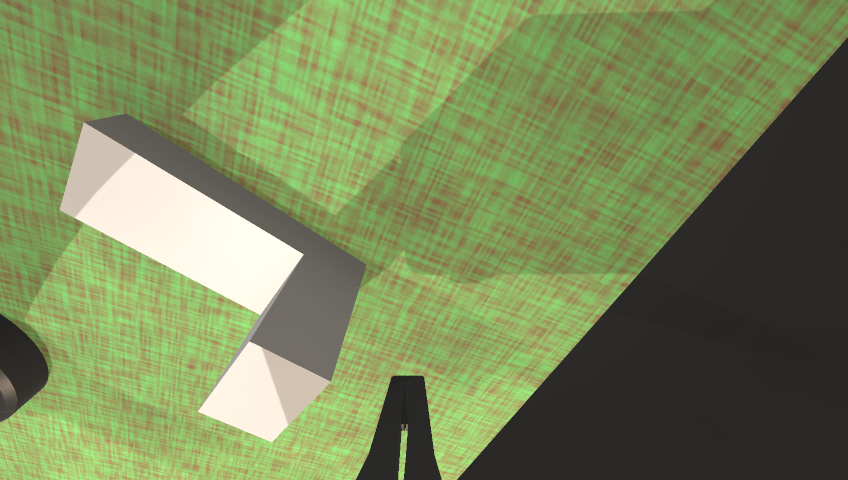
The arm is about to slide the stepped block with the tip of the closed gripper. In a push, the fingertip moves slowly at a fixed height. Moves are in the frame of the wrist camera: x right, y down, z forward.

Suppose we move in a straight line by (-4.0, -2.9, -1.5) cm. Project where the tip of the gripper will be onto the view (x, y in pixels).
(289, 311)

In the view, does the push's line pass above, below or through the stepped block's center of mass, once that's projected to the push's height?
Above it

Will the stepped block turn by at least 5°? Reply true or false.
true
